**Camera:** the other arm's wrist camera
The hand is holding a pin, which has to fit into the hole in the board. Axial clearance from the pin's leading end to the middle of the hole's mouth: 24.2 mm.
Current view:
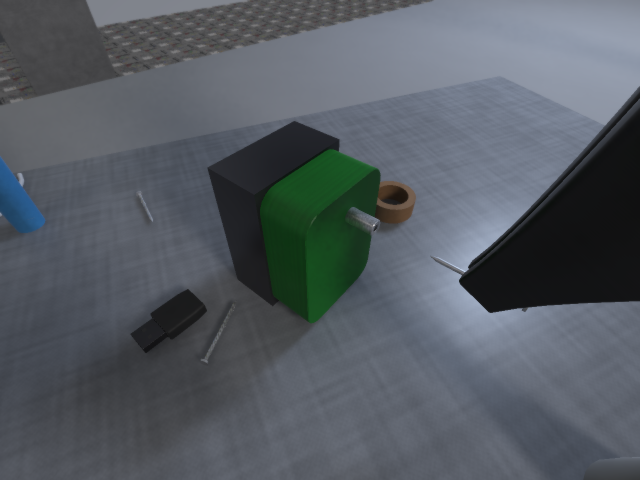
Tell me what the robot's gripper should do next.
It's lined up and straight, so guide it straight in.
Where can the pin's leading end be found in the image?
(430, 255)
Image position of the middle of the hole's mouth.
(376, 228)
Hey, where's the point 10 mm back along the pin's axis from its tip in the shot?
(455, 268)
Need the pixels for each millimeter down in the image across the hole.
2.4
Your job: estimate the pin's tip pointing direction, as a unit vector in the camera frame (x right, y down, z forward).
[-0.77, -0.46, 0.44]
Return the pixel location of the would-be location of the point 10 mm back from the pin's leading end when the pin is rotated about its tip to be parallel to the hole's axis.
(455, 268)
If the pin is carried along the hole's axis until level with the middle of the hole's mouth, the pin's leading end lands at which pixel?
(376, 227)
